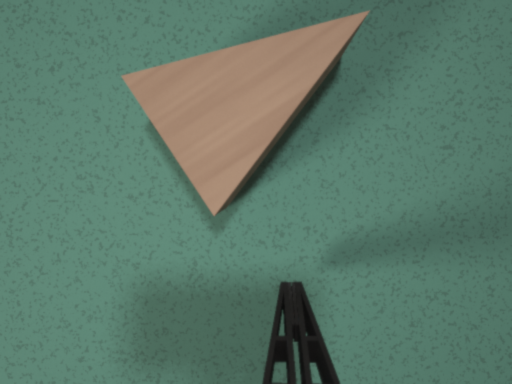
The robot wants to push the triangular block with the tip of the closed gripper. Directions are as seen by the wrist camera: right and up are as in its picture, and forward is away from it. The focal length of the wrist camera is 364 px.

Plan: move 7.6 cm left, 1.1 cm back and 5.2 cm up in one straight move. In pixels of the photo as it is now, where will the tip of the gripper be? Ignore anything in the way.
(56, 135)

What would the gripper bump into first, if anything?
Nothing
